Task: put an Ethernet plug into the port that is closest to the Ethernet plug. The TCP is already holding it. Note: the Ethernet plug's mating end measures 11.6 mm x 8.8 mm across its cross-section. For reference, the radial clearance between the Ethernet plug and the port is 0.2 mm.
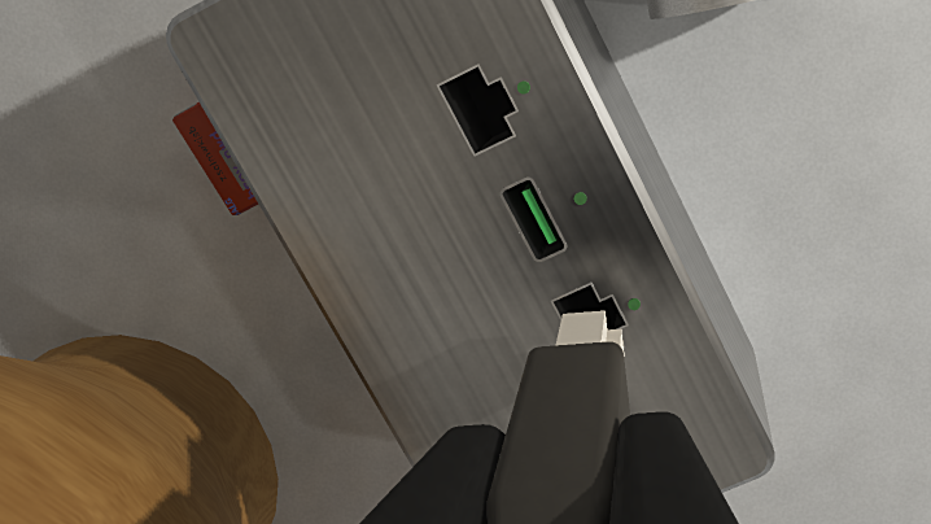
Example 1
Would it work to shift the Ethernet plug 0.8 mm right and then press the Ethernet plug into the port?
No. That move goes the wrong way. Tilt the Ethernet plug's rear end 4 degrees towards the camera, pivoting on its tip. Turn it 21 degrees counterclockwise, as seen from its rear end. Shift the Ethernet plug 0.8 mm left. Then push it straight in.
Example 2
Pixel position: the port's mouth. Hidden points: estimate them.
(588, 324)
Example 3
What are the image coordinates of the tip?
(588, 345)
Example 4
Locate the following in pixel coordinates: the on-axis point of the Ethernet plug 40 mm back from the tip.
(564, 499)
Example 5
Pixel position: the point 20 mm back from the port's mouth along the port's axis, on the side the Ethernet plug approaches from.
(575, 374)
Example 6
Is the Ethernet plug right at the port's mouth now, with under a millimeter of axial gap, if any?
No
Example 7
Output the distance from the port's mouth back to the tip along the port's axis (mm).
8.5 mm
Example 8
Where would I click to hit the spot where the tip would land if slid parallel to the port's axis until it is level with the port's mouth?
(592, 325)
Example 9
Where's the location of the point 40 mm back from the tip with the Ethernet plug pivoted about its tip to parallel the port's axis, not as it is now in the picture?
(557, 477)
